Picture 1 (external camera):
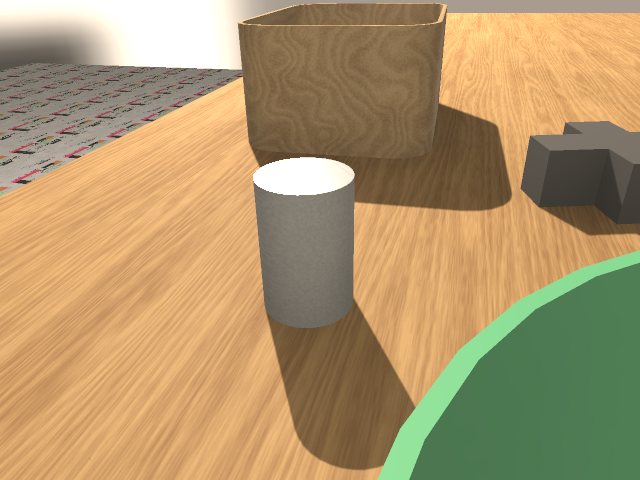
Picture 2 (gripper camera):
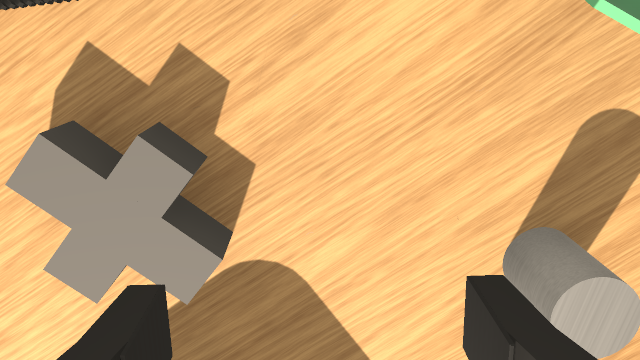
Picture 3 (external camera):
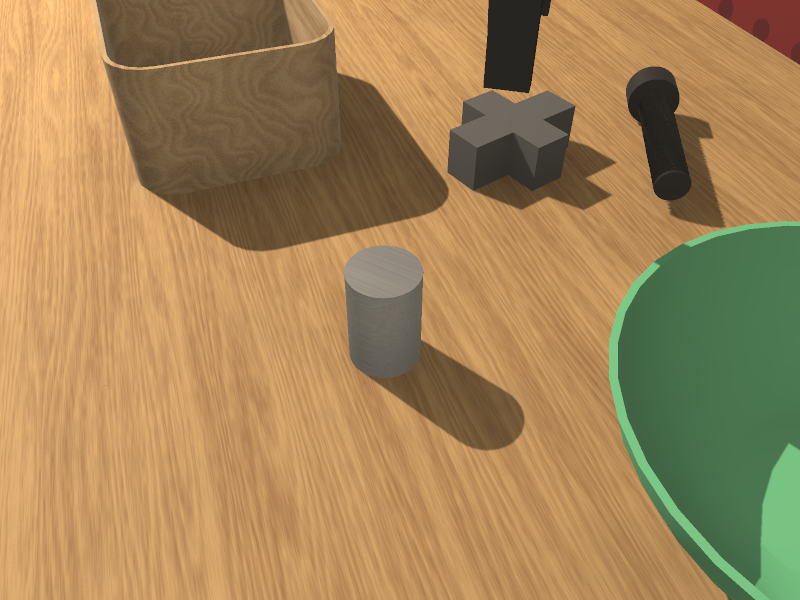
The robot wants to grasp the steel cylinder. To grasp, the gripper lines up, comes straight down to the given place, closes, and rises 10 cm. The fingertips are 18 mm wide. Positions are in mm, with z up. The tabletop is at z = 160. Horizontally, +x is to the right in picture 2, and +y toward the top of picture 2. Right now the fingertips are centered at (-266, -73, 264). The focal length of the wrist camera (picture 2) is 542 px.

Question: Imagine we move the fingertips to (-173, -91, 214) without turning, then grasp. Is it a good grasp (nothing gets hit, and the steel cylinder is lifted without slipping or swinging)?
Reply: No.

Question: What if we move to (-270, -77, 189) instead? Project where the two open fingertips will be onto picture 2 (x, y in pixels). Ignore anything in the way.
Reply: (209, 225) and (395, 220)

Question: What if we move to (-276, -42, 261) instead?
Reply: (115, 184) and (425, 176)

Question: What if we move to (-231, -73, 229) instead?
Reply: (320, 258) and (551, 251)

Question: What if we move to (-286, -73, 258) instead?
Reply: (91, 309) and (375, 301)

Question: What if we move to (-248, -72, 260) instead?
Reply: (252, 310) and (539, 302)
